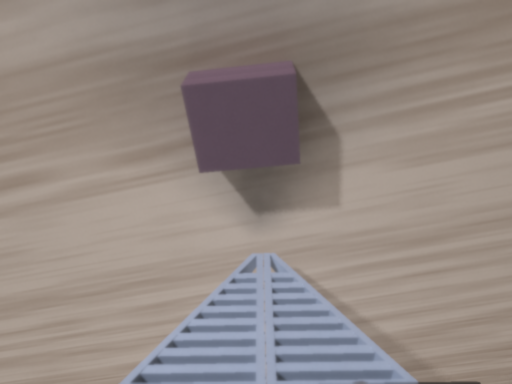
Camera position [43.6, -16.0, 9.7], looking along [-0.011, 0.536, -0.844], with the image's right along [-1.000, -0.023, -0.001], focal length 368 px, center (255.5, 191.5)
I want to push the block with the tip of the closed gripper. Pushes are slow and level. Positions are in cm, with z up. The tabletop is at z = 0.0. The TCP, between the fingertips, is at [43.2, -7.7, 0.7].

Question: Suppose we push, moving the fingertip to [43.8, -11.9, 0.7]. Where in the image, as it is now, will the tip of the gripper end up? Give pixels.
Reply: [248, 142]

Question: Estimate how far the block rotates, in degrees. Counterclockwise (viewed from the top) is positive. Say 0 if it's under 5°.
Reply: 0

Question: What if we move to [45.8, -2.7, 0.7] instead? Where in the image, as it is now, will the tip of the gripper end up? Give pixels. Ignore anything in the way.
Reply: [193, 350]

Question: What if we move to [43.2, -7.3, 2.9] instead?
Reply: [264, 321]

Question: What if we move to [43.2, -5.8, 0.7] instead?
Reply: [261, 298]
